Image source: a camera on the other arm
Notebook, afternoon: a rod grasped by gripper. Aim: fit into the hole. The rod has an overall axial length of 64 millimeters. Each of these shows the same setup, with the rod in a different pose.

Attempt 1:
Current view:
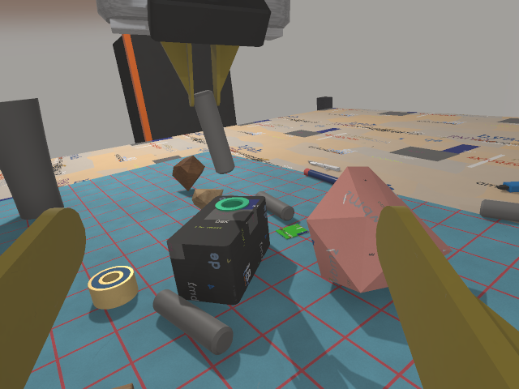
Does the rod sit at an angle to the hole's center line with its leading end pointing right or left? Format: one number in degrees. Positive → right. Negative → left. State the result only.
+8.9
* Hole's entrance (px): (232, 203)
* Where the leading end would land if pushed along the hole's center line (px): (230, 201)
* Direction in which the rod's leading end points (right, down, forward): [0.25, 0.89, 0.39]
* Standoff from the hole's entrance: 27.0 mm

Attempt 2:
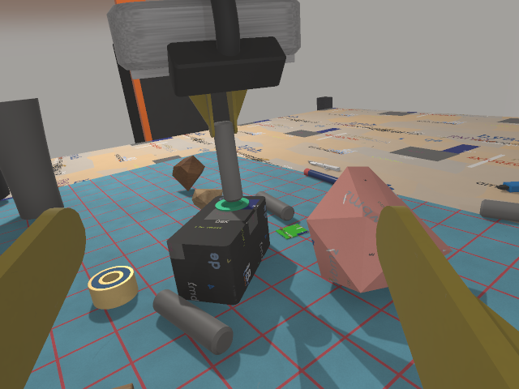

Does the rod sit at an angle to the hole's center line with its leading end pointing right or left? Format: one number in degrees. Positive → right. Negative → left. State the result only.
+0.9
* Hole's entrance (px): (232, 203)
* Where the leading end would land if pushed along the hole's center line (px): (234, 202)
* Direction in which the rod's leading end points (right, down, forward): [0.13, 0.96, 0.26]
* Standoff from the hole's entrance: 2.5 mm

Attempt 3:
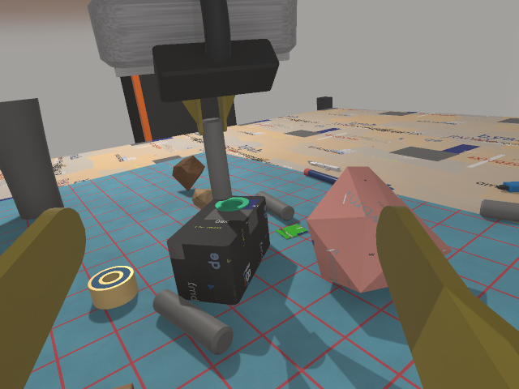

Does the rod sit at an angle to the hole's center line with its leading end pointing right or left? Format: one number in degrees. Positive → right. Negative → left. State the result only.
0.0
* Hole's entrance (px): (232, 203)
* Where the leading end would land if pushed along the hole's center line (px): (223, 205)
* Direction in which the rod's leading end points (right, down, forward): [0.10, 0.94, 0.34]
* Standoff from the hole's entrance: 6.2 mm

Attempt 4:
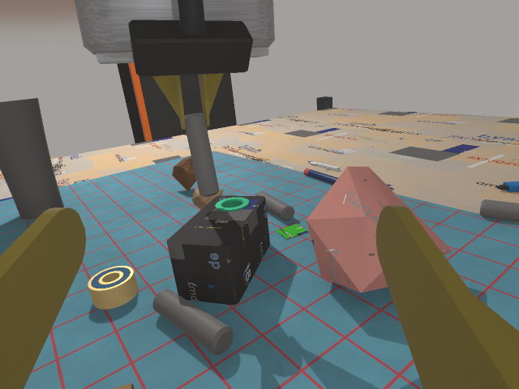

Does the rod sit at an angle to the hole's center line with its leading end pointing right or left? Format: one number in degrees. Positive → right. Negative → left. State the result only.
+2.7
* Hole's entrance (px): (232, 203)
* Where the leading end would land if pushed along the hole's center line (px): (212, 207)
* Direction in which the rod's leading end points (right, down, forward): [0.16, 0.95, 0.27]
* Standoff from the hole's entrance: 11.3 mm

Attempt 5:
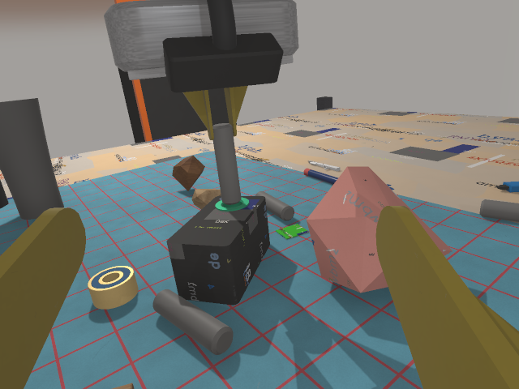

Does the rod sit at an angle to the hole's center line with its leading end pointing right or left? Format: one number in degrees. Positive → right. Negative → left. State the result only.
0.0
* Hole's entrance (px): (232, 203)
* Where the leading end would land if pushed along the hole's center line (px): (232, 203)
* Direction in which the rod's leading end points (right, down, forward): [0.10, 0.94, 0.34]
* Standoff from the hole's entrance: 1.1 mm
